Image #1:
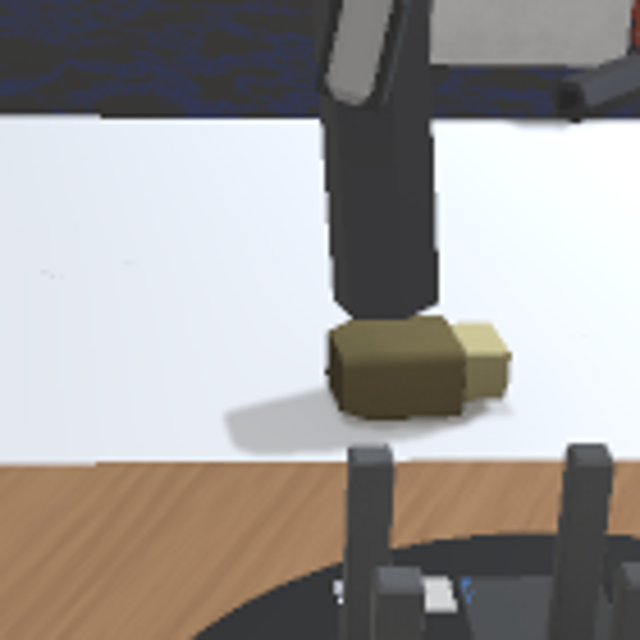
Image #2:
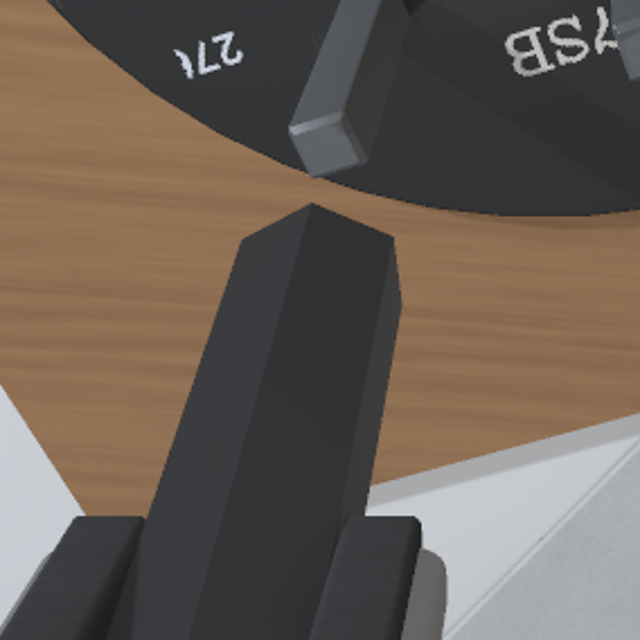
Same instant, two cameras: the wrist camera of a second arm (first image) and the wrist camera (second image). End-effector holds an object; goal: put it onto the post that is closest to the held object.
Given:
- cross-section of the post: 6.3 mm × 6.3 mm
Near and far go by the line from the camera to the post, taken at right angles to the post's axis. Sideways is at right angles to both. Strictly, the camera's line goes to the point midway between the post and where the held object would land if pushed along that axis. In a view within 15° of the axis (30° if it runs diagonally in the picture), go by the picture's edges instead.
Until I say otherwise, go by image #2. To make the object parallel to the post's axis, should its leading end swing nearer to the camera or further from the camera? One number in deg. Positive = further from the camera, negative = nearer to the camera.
+5
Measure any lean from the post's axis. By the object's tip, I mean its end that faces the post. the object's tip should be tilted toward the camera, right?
no
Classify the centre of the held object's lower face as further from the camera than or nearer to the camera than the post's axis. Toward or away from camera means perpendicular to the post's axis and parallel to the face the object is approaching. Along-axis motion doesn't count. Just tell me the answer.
Nearer
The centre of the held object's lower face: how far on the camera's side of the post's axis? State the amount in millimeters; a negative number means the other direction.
+3.2
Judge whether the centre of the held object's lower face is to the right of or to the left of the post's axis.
Right
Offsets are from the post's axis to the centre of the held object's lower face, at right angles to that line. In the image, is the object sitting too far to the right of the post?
Yes
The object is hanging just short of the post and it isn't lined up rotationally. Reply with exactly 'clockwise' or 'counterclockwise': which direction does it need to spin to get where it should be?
clockwise
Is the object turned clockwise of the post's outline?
No.
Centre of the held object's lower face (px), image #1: (386, 303)
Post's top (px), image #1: (371, 452)
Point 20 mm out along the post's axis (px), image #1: (377, 324)
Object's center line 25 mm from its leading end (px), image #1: (376, 120)
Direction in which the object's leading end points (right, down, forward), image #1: [0.02, 0.87, 0.49]
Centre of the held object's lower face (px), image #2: (323, 270)
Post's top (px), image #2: (326, 148)
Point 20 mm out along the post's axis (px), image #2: (289, 256)
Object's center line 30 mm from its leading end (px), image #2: (251, 552)
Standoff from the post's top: 25.1 mm
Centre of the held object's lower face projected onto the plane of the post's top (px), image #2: (366, 132)
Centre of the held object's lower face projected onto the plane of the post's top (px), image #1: (378, 467)
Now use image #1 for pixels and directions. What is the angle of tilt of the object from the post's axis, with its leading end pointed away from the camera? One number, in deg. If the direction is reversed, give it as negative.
-1
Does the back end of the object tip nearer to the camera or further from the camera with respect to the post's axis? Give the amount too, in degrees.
Further, 1 degree
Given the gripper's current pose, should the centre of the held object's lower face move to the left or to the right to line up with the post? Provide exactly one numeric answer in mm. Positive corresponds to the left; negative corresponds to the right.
+1.1
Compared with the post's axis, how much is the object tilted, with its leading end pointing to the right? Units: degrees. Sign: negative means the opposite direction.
+6
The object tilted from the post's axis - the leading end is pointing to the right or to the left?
Right
